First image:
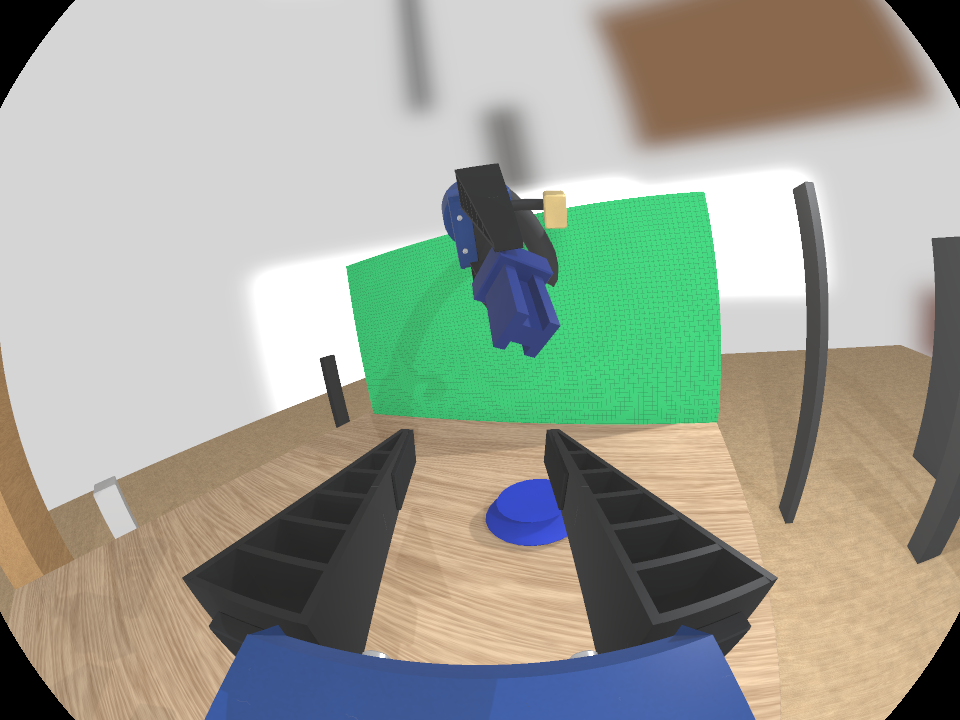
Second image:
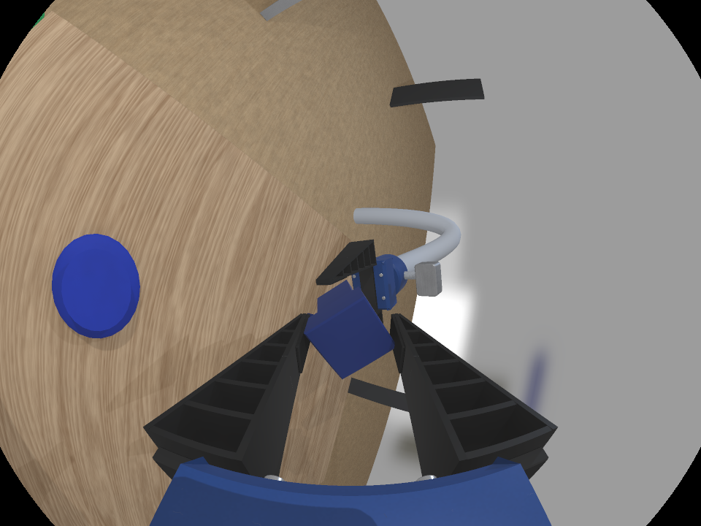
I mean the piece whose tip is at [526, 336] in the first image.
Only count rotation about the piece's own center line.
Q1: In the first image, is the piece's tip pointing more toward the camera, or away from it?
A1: toward
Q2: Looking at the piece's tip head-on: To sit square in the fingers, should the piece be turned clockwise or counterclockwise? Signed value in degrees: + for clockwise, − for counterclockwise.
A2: -32
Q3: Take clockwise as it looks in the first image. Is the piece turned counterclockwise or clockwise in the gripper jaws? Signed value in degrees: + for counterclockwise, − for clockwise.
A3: -32
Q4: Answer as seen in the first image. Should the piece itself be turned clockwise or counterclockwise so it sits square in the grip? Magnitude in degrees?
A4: 32° counterclockwise
